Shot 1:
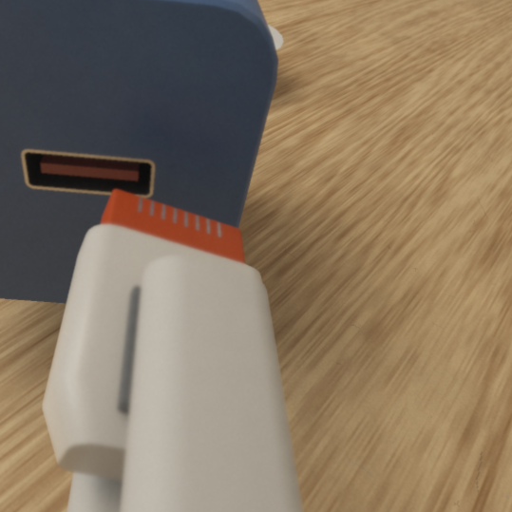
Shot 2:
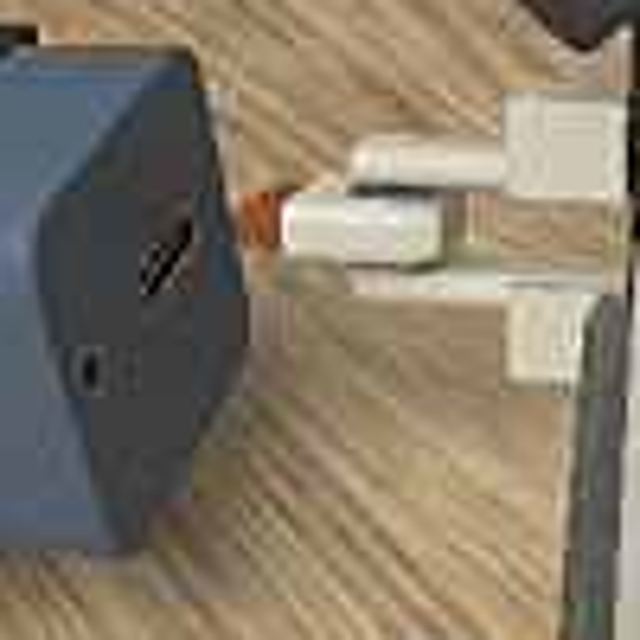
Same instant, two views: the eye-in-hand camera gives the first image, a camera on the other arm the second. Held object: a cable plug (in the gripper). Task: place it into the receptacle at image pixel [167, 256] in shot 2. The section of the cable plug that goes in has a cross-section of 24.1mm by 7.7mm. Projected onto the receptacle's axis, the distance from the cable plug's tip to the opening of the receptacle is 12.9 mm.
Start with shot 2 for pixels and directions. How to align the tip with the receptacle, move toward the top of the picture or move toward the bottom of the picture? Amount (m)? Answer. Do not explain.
down, 0.009 m

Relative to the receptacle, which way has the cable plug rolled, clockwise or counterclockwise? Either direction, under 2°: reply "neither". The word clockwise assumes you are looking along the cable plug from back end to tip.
clockwise

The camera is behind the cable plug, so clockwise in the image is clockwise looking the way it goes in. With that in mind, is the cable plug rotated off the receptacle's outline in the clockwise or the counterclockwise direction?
It's rotated off in the clockwise direction.

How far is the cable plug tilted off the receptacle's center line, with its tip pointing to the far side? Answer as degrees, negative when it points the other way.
-1

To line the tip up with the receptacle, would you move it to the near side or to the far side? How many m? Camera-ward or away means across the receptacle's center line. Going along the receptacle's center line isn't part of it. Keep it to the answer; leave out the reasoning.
near side, 0.014 m

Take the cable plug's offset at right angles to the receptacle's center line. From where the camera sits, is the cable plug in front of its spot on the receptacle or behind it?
behind

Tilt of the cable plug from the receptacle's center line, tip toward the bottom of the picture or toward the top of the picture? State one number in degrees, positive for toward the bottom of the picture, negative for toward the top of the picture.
-1
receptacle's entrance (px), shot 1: [89, 174]
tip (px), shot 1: [172, 223]
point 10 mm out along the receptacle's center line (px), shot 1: [80, 206]
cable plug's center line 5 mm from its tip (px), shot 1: [171, 243]
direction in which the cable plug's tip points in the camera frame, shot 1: [0.02, -0.69, 0.73]
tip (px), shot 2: [256, 212]
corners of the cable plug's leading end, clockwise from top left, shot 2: [233, 208], [277, 179], [278, 215], [235, 246]
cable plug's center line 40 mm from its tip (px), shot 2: [449, 222]
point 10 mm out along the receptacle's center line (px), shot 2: [214, 258]
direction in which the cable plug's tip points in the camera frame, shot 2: [-0.99, -0.05, 0.12]
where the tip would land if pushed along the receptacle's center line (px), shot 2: [197, 209]
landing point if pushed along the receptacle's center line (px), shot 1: [173, 180]
